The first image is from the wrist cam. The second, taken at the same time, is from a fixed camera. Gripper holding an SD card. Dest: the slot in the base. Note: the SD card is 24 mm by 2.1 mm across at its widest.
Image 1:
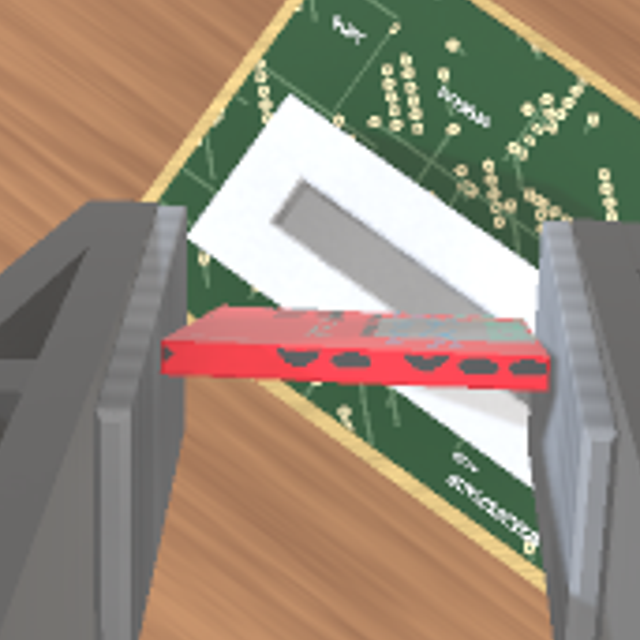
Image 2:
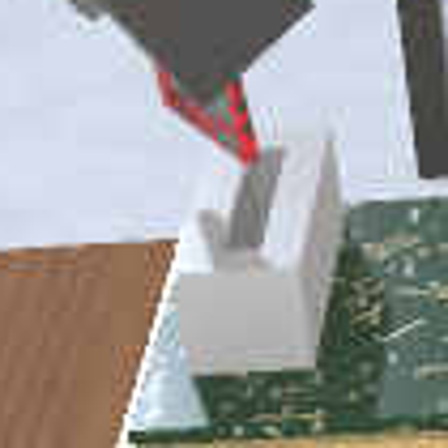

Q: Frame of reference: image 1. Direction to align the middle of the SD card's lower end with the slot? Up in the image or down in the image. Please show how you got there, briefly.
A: Leading end at [371, 325], slot at [414, 291]
Gap along the axis ≈ 8.3 mm
Pushed straight in, it lands at [370, 323]
Its miss has a component of 32.8 px down in the image
Scale that way ≈ 12.08 px/mm
Offset = 32.8 / 12.08 = 2.7 mm
So: up

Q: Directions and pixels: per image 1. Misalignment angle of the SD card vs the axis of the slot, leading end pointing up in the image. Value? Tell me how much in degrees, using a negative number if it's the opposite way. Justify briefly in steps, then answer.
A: Leading end at [371, 325]
30 mm back along its center line: [355, 362]
If it were straight, that would be at [377, 331]
The difference has a component of 31.3 px down in the image
At about 16.36 px/mm, that's 31.3 / 16.36 = 1.9 mm
Its tail end leans asin(1.9 / 30) = 4° that way, so its leading end points up in the image
So: +4

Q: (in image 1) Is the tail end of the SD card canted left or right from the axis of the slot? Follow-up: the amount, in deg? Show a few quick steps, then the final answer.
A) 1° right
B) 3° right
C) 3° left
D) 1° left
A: Leading end at [371, 325]
30 mm back along its center line: [355, 362]
If it were straight, that would be at [377, 331]
The difference has a component of 21.8 px left
At about 15.94 px/mm, that's 21.8 / 15.94 = 1.4 mm
Its tail end leans asin(1.4 / 30) = 3° that way, so its leading end points right
So: C

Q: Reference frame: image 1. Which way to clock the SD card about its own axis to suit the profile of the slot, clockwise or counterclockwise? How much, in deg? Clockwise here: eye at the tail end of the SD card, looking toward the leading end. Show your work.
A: Across its leading end, its midline runs from [222, 318] to [522, 331]
Matched to the slot, that would run from [250, 237] to [495, 414]
So it's rolled about 33° counterclockwise
So: clockwise, 33°
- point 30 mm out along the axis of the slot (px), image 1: [429, 288]
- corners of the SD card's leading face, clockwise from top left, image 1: [222, 305], [523, 318], [522, 345], [221, 332]
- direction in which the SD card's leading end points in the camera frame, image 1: [0.03, 0.14, 0.99]
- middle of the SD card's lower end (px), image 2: [211, 132]
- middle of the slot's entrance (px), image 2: [254, 196]
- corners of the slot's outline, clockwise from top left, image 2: [250, 149], [285, 146], [259, 247], [222, 250]
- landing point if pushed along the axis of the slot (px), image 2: [221, 193]
